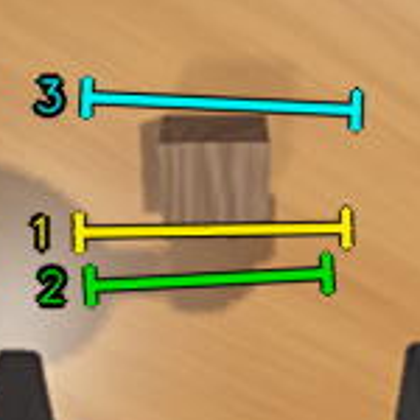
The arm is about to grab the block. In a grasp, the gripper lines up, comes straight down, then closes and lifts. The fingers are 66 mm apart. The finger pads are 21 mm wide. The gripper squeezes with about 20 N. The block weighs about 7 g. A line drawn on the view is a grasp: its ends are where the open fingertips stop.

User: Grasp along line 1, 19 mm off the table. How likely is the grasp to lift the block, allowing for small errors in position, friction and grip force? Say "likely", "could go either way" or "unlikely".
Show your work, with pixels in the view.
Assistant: Open fingertips: (79, 232) and (346, 227)
Way in: clear.
Between the pads: nothing. They close 2 mm short of it.
Answer: unlikely
